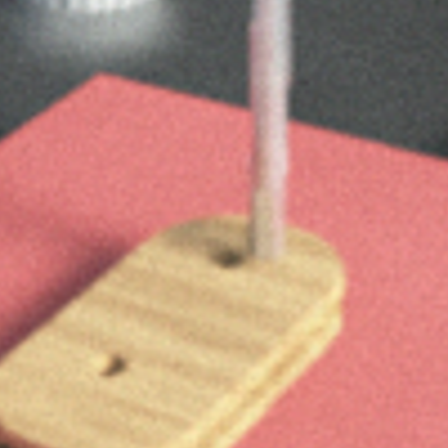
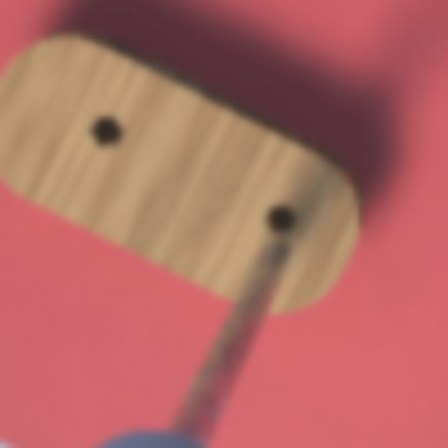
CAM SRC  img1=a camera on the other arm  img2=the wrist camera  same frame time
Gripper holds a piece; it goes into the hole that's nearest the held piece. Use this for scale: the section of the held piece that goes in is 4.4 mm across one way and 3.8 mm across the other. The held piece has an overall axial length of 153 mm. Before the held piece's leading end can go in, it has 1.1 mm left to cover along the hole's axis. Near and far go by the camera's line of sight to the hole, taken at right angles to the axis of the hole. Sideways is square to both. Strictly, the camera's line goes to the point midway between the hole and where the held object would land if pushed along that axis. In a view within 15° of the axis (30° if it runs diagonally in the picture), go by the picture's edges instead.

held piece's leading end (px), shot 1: [265, 254]
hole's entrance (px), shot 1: [226, 259]
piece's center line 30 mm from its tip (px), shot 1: [270, 33]
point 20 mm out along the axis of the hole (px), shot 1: [228, 115]
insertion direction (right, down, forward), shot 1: [0.01, 0.92, 0.40]
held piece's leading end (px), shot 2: [278, 253]
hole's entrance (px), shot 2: [280, 219]
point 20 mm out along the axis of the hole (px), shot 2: [259, 259]
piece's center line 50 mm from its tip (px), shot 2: [213, 384]
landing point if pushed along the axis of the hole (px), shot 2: [279, 251]
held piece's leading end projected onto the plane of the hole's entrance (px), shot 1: [265, 262]
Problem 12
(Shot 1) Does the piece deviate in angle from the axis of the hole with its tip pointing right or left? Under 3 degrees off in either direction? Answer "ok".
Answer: ok
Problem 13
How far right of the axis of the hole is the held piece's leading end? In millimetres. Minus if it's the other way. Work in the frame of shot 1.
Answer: +4.8
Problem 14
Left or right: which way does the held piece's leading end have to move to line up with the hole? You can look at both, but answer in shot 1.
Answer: left
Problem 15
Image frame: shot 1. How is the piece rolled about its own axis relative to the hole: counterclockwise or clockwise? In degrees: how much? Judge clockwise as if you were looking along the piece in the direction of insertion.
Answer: Can't tell exactly from this view: somewhere between 9.0 degrees counterclockwise and 44.0 degrees counterclockwise. A closer look or another angle would help.
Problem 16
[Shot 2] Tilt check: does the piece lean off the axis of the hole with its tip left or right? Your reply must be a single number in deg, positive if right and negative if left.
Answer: 0.0
